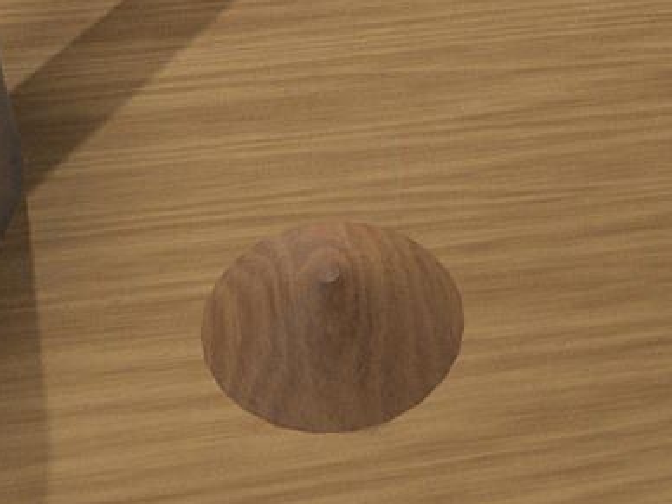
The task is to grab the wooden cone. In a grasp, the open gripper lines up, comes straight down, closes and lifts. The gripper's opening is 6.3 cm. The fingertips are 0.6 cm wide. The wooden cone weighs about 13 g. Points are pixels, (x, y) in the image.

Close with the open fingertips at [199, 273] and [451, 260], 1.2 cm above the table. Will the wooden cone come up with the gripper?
No.
